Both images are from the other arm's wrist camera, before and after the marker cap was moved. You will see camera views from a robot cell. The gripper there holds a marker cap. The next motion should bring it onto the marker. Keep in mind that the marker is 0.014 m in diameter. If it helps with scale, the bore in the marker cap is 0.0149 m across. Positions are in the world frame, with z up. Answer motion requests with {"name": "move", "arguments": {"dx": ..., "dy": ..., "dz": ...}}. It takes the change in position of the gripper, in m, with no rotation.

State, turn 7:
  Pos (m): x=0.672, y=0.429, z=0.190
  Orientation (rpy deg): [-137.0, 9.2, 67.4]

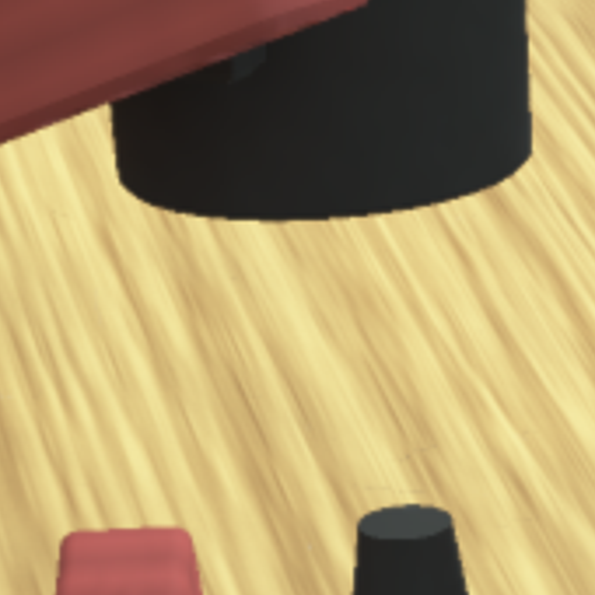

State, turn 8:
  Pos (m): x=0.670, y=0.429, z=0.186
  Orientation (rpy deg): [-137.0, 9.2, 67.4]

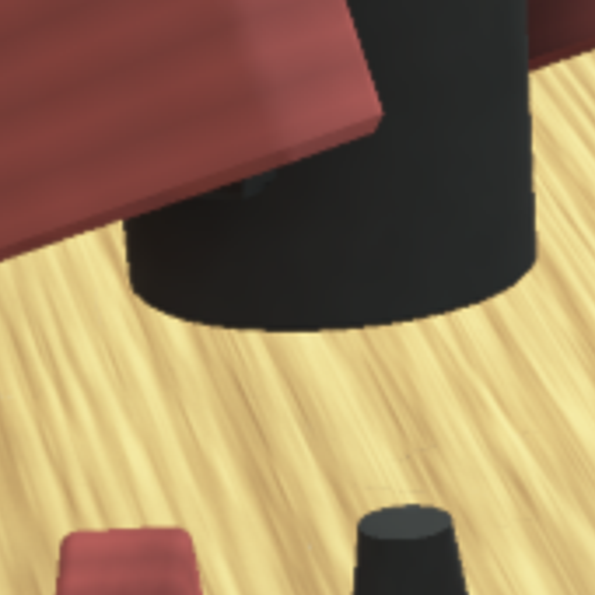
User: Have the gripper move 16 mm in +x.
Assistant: {"name": "move", "arguments": {"dx": 0.016, "dy": 0.000, "dz": 0.000}}
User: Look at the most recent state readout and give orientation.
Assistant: [-137.0, 9.2, 67.4]
